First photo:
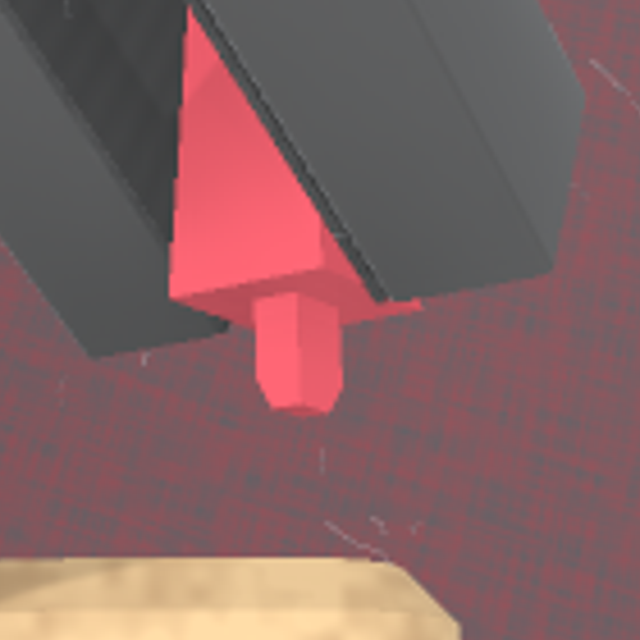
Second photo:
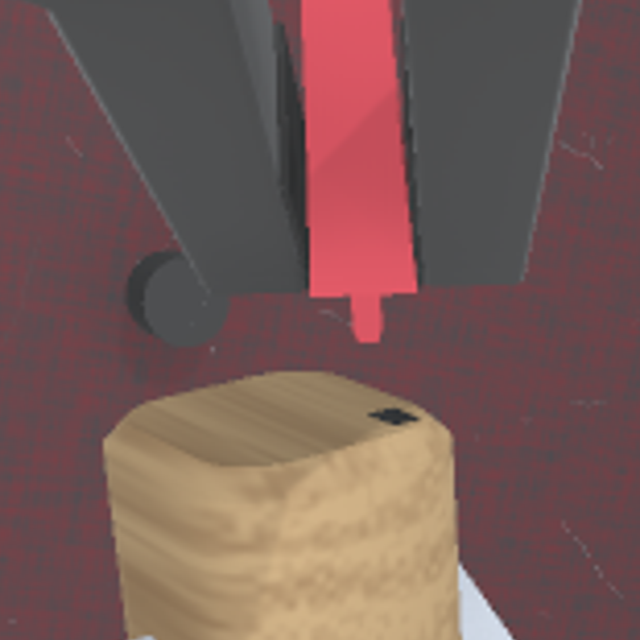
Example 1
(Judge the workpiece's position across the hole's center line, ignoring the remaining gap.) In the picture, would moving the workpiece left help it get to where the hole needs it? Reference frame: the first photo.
No
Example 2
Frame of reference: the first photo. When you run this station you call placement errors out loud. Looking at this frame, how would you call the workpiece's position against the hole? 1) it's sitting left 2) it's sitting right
1
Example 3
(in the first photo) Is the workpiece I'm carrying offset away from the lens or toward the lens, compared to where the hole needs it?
It's offset away from the lens.
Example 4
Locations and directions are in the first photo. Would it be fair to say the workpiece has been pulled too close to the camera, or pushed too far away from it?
pushed
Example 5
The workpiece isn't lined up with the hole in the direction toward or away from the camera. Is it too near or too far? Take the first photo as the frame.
Too far
